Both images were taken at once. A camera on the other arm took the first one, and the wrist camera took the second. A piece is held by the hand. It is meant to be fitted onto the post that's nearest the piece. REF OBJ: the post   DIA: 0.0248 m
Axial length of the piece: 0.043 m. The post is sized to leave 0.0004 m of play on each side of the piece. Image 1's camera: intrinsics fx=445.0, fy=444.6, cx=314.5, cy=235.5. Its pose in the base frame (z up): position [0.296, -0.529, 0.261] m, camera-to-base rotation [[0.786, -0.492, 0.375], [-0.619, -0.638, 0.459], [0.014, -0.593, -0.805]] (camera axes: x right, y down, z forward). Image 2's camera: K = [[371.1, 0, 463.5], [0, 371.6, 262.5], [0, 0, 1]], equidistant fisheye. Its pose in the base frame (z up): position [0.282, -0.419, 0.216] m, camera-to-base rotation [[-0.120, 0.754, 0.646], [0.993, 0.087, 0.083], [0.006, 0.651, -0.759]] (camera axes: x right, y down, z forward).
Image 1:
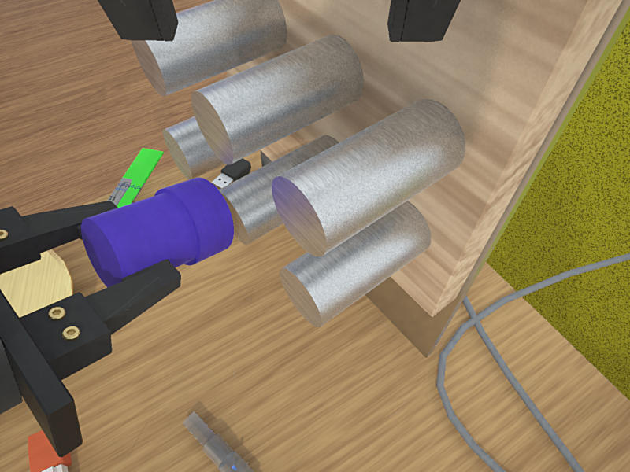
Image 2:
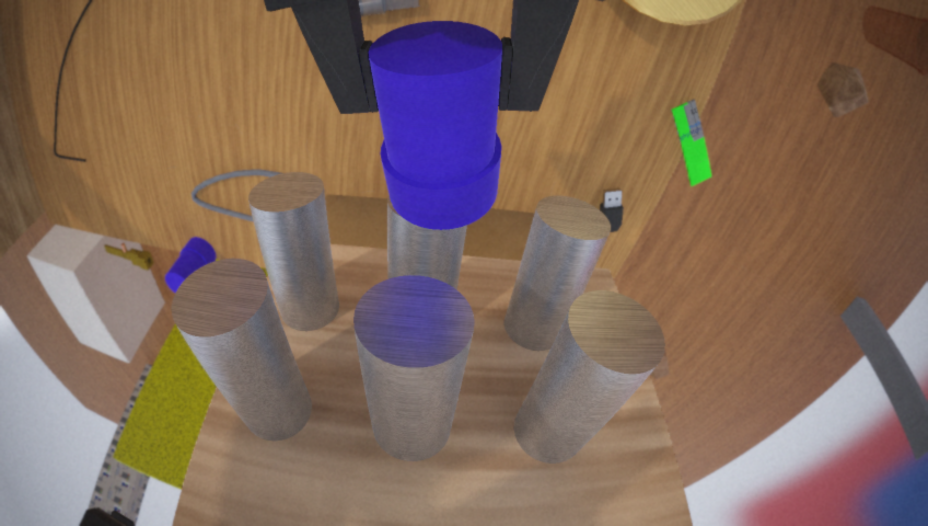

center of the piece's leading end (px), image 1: (209, 214)
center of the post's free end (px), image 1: (231, 218)
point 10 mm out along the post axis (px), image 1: (209, 230)
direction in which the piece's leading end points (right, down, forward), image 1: [0.67, -0.35, 0.66]
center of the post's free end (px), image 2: (428, 200)
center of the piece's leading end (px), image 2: (443, 187)
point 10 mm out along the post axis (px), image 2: (431, 170)
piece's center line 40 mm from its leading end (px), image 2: (435, 57)
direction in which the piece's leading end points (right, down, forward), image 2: [0.00, 0.52, 0.85]
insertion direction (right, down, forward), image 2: [-0.12, 0.75, 0.65]
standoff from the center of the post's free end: 7 mm
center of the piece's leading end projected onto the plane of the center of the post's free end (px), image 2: (441, 208)
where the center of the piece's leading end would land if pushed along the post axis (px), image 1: (225, 206)

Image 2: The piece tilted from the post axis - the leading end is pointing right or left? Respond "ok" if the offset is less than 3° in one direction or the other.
right

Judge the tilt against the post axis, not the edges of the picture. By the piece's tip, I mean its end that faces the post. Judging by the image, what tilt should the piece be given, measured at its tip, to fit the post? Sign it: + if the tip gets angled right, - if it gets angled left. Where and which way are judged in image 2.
-7°

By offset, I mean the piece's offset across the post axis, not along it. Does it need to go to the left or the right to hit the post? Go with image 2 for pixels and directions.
left

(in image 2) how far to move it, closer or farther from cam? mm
farther, 4 mm

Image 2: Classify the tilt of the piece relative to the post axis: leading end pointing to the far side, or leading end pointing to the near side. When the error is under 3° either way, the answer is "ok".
far side

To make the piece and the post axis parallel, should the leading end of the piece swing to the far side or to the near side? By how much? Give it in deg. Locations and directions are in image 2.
near side, 18°

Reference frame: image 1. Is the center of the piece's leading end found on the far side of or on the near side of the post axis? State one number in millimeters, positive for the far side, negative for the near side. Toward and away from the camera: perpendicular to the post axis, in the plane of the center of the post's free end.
-1

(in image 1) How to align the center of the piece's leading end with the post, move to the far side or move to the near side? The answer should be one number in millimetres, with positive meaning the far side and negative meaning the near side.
1

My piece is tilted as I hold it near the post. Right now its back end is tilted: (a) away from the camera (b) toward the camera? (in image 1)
b

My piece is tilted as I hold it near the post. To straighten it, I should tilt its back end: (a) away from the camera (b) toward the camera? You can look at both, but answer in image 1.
a
